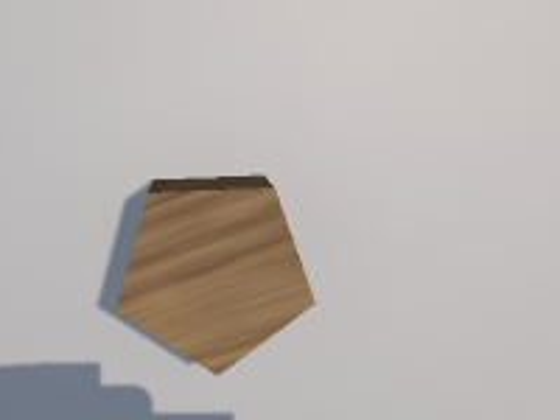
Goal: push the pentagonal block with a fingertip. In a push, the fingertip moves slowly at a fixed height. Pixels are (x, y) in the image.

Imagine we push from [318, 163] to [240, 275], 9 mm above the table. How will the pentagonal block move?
It slides, and turns clockwise by about 20° (seen from above).
